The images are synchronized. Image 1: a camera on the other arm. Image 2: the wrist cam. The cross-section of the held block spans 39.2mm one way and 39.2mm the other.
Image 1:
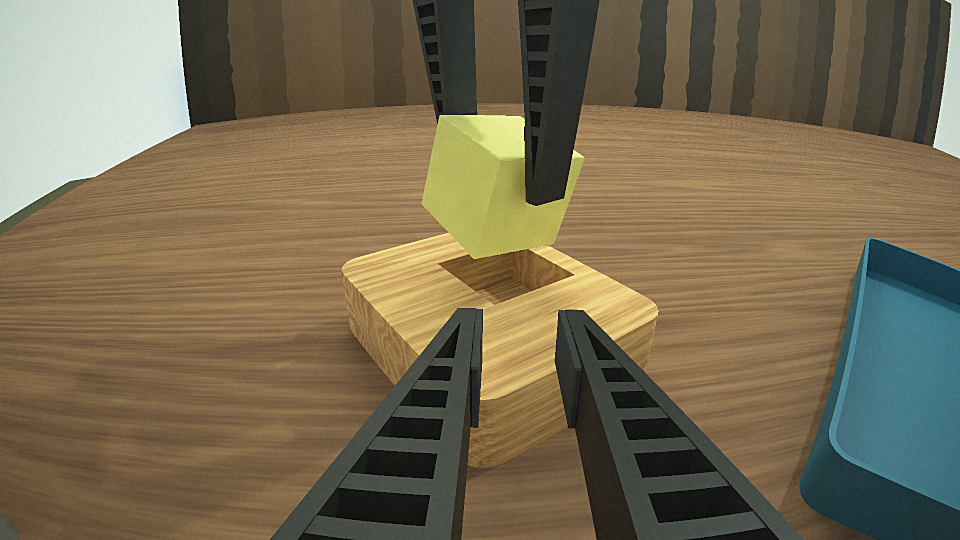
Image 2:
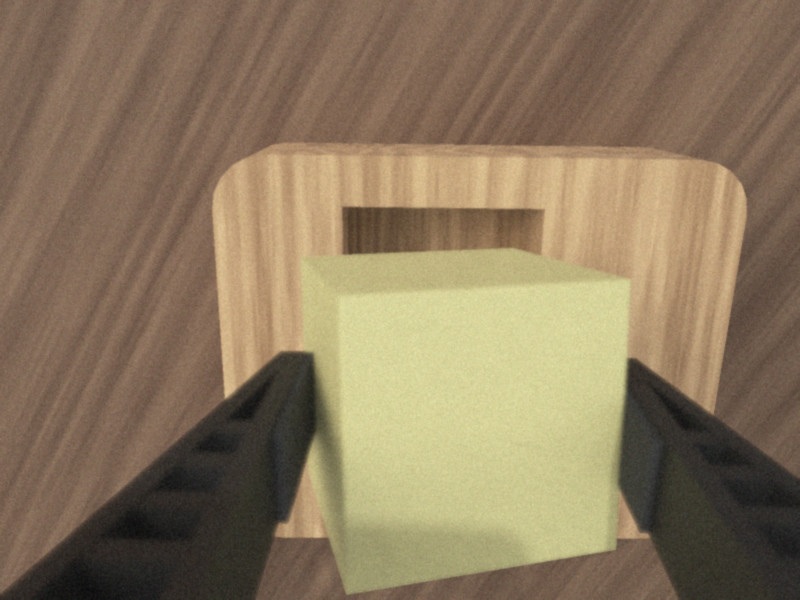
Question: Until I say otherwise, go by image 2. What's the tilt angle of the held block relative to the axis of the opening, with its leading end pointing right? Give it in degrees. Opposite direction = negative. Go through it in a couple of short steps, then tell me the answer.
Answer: Leading end at x=410, y=357
30 mm back along its center line: x=467, y=413
If it were straight, that would be at x=417, y=437
The difference has a component of 53.7 px right
At about 7.02 px/mm, that's 53.7 / 7.02 = 7.6 mm
Its back end leans asin(7.6 / 30) = 15° that way, so its leading end points left
So: -15

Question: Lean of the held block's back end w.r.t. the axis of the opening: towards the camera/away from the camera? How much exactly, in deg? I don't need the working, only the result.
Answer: Towards, 4 degrees

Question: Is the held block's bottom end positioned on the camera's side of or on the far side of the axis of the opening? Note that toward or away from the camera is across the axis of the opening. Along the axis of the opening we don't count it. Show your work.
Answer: Image 2: leading end at x=410, y=357, opening at x=440, y=304
Image 1: leading end at x=487, y=224, opening at x=505, y=269
Let g be the gap along the axis, d the offset away from image 2's camera, and s the offset to the right in image 2
s ≈ -7.3 mm
In image 2 it looks 8.3 mm out along the axis: 0.31 g + 0.95 d + 0.08 s = 8.3
In image 1 it looks 17.6 mm out along the axis: 0.89 g - 0.34 d - 0.31 s = 17.6
Solving: g = 18.5 mm, d = 3.3 mm
So: Far side

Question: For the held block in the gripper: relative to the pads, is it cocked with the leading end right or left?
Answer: Left

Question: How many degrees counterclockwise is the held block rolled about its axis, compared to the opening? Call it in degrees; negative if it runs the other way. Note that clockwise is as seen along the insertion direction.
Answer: 0

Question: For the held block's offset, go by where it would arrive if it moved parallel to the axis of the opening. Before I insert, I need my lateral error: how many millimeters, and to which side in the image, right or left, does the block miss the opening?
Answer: 7.3 mm, left

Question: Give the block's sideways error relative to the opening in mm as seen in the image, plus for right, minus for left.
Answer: -7.3 mm

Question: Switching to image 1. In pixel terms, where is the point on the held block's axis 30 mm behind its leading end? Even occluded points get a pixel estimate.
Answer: x=506, y=156

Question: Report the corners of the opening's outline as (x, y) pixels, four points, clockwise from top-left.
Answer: x=437, y=263, x=513, y=241, x=575, y=274, x=494, y=305

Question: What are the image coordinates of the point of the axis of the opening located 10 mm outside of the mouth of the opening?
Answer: x=505, y=246

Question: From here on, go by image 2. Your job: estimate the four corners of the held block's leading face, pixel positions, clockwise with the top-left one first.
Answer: x=302, y=258, x=509, y=250, x=505, y=444, x=310, y=467

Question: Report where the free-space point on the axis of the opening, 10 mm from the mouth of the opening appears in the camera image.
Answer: x=444, y=320

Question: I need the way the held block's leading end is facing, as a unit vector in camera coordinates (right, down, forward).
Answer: [-0.26, -0.18, 0.95]

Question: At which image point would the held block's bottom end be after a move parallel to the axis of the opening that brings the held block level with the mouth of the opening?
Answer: x=408, y=324

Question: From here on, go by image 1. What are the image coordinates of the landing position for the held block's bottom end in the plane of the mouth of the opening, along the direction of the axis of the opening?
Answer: x=486, y=266
